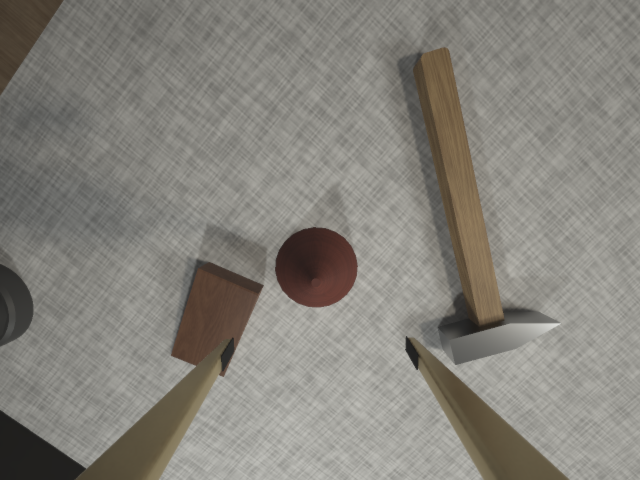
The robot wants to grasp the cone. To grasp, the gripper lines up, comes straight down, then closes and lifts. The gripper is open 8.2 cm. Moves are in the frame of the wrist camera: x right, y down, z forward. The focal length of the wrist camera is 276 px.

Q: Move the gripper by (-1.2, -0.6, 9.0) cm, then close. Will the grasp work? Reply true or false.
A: false

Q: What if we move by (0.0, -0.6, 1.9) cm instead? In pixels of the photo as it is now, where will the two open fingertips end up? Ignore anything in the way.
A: (245, 320) and (394, 319)
